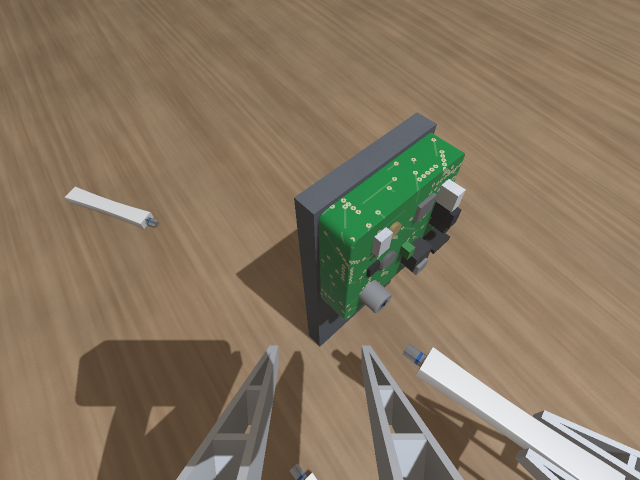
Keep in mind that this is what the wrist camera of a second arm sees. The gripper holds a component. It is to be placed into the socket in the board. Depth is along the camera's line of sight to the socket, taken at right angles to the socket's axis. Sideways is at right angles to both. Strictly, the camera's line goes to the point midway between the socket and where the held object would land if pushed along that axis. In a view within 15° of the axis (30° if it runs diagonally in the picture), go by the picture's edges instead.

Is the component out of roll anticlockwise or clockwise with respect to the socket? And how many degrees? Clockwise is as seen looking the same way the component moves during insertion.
Unclear from this view: probably between 20° clockwise and 15° anticlockwise. A closer look or another angle would help.
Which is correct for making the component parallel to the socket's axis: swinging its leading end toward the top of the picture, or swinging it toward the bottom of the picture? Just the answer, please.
up
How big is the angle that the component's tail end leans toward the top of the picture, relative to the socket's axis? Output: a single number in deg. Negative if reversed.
9
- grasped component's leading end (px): (405, 348)
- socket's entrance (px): (383, 304)
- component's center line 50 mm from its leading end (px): (548, 446)
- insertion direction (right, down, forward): [-0.68, -0.60, 0.42]
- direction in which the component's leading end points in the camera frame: [-0.79, -0.50, 0.34]
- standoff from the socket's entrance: 16.2 mm
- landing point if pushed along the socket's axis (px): (371, 316)
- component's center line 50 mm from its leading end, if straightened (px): (536, 470)
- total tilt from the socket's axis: 10°
